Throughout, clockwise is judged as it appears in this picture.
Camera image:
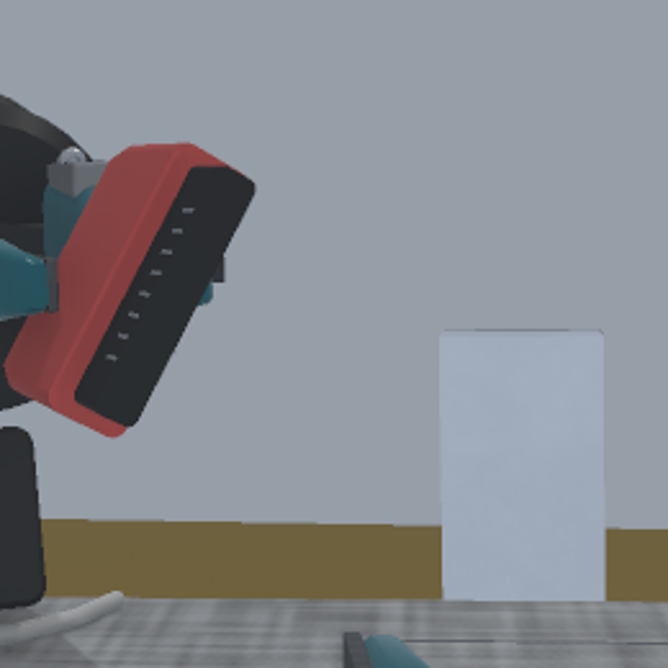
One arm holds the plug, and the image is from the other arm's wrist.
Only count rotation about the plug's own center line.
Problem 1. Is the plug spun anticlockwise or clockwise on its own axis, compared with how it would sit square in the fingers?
Clockwise
